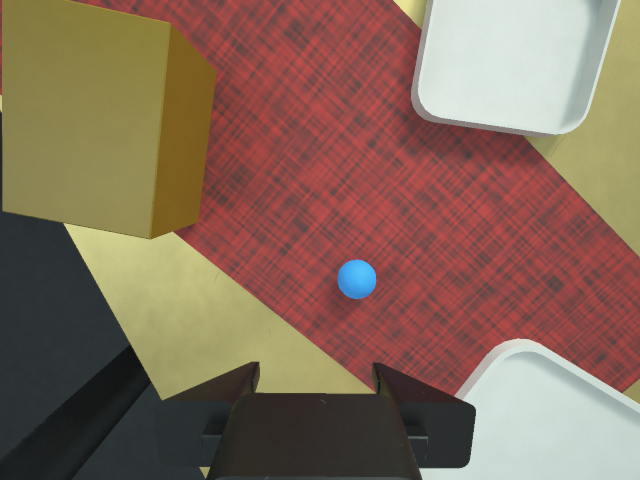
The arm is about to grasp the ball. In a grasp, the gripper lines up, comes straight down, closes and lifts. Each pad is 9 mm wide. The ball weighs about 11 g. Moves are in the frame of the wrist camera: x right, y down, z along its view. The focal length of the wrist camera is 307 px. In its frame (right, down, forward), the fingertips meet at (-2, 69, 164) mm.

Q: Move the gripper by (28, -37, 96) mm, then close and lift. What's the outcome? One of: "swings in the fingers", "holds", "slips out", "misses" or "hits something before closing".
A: holds
